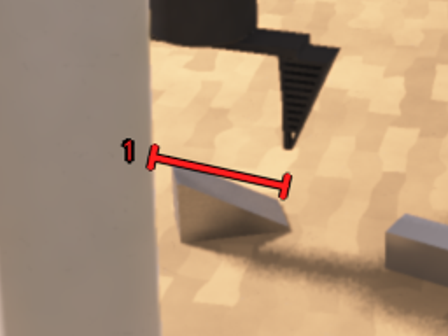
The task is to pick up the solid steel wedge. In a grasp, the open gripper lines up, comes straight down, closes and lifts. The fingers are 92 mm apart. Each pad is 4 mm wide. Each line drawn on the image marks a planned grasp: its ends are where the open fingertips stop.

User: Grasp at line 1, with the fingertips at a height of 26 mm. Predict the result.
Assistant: The fingers miss it, and close on air.
